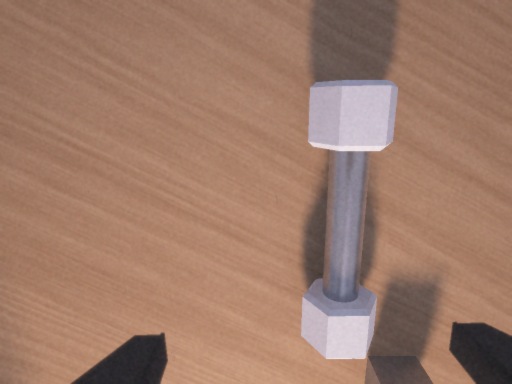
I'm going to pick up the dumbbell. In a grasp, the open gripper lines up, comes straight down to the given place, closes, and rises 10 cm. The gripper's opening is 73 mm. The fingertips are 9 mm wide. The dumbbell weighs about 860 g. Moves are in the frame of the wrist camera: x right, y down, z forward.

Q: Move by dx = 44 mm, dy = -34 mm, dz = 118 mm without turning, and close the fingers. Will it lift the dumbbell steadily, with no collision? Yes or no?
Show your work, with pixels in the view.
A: Open fingertips: (290, 200) and (411, 196)
Their height above the table: 32 mm
Way in: clear.
The fingers overlap it by 2 mm from their tips.
They meet a corner or a slope.
That's too steep for friction to hold.
Answer: No

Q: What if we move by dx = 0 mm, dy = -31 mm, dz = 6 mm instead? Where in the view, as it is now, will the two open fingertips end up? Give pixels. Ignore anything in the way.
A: (172, 224) and (438, 214)

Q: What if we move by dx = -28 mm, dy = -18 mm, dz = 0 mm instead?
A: (57, 277) and (341, 266)

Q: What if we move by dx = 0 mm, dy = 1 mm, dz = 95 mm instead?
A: (213, 268) and (348, 263)

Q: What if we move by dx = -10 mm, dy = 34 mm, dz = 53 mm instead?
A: (176, 369) and (351, 363)
